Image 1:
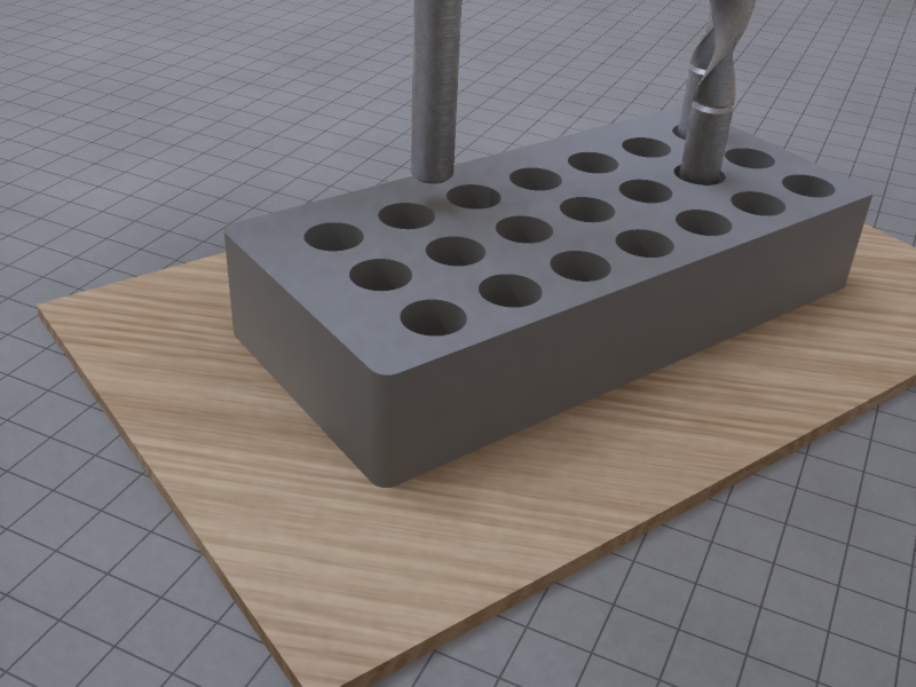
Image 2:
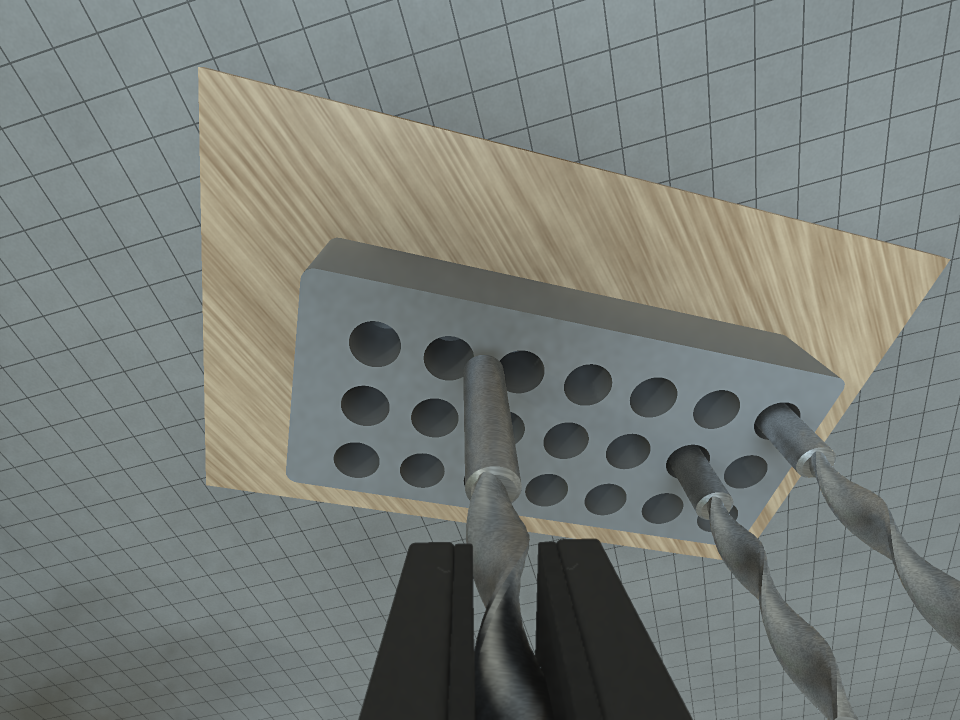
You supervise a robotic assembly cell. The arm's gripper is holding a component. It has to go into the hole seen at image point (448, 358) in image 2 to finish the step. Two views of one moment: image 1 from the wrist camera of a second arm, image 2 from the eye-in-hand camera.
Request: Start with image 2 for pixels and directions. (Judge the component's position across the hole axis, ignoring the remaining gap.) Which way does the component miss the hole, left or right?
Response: right
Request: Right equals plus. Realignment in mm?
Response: -8.6 mm
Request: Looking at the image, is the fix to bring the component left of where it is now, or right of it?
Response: The fix is to bring it left.
